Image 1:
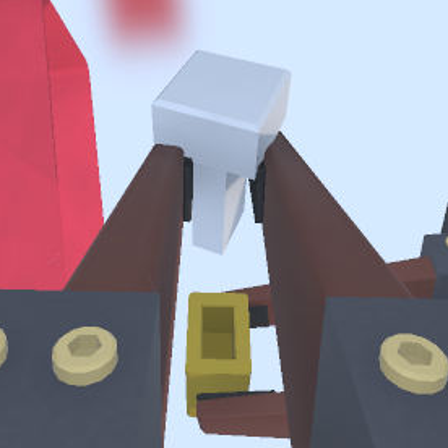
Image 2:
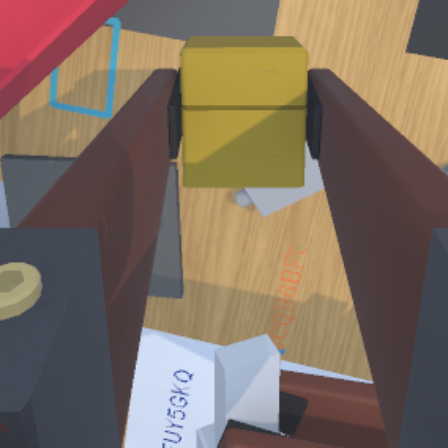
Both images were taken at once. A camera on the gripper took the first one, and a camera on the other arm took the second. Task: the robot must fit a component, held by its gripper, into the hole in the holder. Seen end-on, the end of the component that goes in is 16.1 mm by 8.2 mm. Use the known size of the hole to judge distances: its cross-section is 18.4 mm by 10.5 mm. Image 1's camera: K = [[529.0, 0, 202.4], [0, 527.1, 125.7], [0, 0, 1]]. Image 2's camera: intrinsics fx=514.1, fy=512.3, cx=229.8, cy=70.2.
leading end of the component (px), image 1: x=219, y=227
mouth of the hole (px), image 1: x=218, y=330
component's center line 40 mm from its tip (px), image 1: x=223, y=105
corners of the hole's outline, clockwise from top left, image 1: x=203, y=305, x=233, y=305, x=235, y=358, x=201, y=357
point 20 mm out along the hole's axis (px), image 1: x=219, y=295
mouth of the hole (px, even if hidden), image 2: x=242, y=170
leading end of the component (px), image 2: x=246, y=351
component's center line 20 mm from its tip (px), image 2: x=246, y=412
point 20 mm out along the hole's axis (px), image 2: x=242, y=242
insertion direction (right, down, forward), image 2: [0.00, -0.98, -0.20]
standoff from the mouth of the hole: 53.6 mm
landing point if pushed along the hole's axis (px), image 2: x=248, y=168
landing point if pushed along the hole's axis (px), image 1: x=214, y=334
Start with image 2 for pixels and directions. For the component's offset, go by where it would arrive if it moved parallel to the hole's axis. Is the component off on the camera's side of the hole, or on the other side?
the other side
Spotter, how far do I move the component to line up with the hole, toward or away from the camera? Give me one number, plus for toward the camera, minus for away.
+1.2 mm
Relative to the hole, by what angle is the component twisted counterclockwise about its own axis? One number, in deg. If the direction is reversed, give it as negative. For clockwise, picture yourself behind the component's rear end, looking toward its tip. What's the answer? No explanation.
-22
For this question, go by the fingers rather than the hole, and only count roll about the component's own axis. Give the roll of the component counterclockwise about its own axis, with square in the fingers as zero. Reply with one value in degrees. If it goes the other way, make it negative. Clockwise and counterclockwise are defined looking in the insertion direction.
-22
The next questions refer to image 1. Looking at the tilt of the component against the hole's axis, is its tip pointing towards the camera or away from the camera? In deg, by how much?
0 degrees
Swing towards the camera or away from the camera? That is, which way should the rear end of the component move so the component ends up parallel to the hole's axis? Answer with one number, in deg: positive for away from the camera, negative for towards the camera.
0
